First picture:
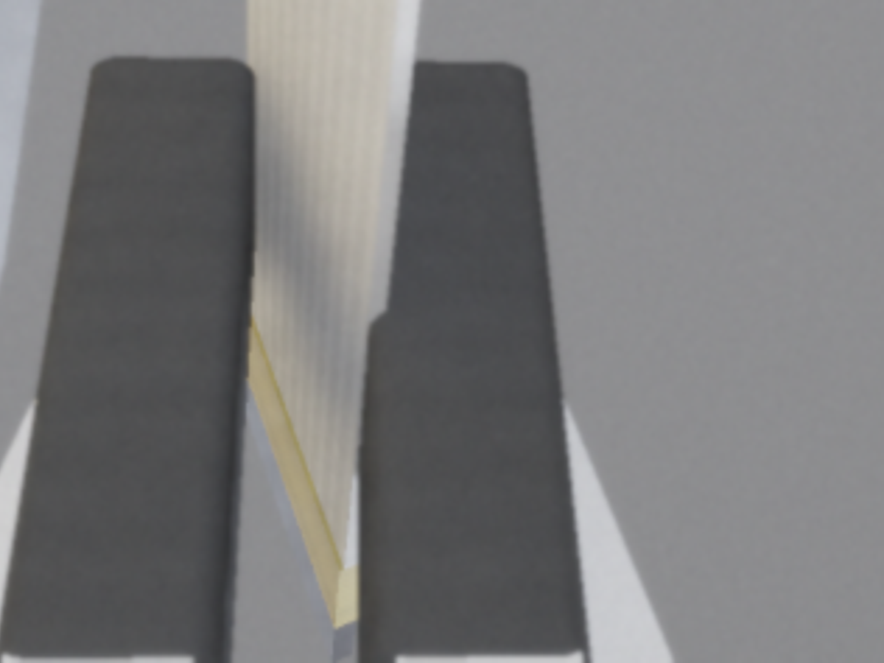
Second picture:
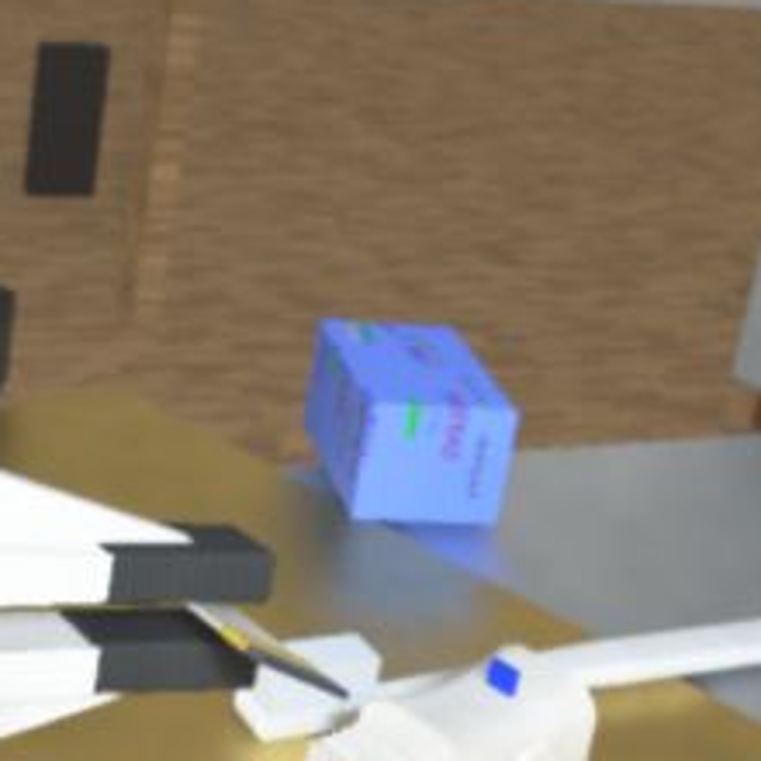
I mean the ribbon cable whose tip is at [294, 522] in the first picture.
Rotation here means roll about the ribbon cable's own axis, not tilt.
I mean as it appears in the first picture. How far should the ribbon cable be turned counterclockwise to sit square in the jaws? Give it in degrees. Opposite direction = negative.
-22

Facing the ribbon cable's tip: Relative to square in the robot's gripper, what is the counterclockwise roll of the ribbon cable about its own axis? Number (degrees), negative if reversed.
-22

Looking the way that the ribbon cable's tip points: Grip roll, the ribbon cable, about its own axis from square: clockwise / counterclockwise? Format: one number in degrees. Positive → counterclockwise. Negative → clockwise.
+22

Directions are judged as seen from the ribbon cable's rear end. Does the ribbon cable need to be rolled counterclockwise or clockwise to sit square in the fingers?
Clockwise
